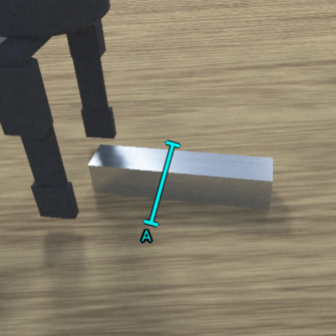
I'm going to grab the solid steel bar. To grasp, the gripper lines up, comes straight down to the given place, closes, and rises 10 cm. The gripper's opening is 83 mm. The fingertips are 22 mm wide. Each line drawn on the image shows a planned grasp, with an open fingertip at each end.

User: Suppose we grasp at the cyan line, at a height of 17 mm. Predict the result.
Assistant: It's held firmly, and lifts cleanly.
